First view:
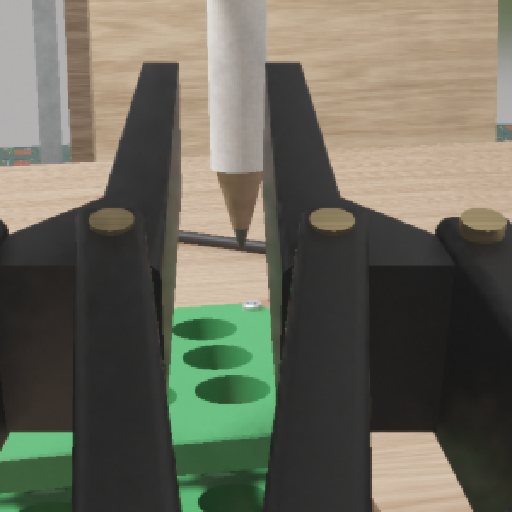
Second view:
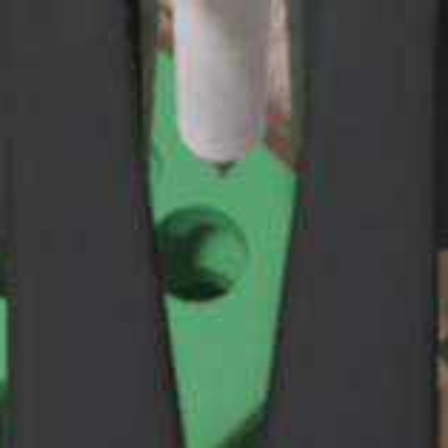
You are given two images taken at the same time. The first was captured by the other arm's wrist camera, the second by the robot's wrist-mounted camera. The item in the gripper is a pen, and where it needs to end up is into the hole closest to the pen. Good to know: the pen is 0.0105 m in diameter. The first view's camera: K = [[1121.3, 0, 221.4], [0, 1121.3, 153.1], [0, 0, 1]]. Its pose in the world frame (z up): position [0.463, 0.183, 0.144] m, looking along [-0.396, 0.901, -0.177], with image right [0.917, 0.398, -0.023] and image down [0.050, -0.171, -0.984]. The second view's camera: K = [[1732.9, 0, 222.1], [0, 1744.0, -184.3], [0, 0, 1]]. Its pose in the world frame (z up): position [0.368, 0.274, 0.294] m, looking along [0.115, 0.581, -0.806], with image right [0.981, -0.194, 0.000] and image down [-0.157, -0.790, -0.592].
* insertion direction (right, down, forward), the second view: [0.00, 0.59, 0.81]
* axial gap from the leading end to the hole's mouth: 28.7 mm
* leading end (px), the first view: (241, 246)
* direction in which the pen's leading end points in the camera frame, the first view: [0.02, 0.98, 0.18]
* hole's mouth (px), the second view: (197, 253)
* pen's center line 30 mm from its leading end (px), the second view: (222, 59)
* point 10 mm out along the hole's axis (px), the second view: (196, 224)
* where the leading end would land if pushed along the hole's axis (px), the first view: (244, 395)
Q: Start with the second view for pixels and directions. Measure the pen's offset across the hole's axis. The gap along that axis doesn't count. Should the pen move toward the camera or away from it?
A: away
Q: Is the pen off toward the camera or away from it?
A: toward
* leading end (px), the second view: (222, 173)
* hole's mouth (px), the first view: (232, 389)
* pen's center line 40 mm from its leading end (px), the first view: (237, 26)
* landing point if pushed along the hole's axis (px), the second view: (222, 261)
